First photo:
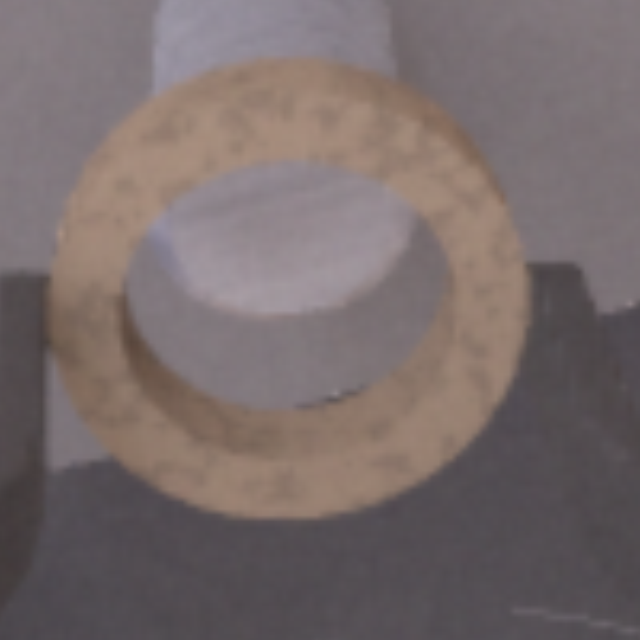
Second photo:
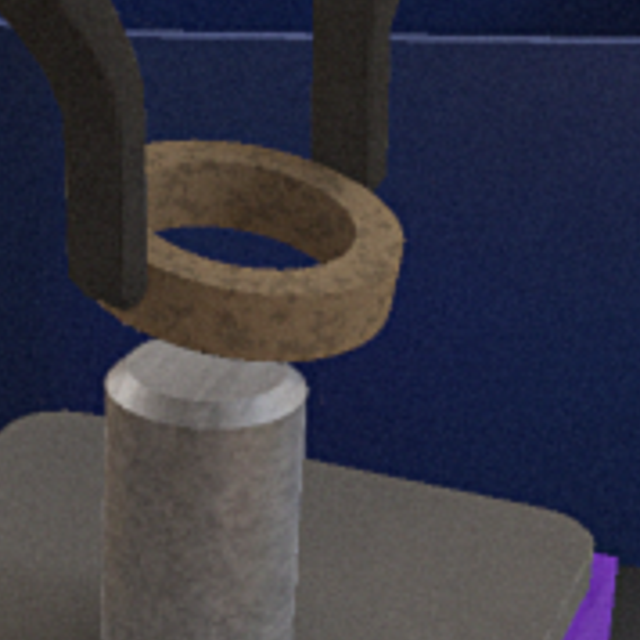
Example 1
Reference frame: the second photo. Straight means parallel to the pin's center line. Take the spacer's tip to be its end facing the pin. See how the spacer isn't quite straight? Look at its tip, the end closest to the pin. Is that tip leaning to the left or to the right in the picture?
Left
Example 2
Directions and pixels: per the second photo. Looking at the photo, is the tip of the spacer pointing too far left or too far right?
It's pointing too far left.
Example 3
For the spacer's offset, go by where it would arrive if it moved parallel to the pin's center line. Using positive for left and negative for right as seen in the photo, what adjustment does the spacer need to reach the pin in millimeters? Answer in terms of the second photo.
+2.1 mm
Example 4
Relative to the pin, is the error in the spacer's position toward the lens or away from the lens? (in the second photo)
Toward the lens
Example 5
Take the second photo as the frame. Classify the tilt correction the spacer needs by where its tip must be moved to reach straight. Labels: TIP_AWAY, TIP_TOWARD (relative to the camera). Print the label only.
TIP_TOWARD
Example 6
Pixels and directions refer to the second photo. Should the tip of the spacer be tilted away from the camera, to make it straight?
No
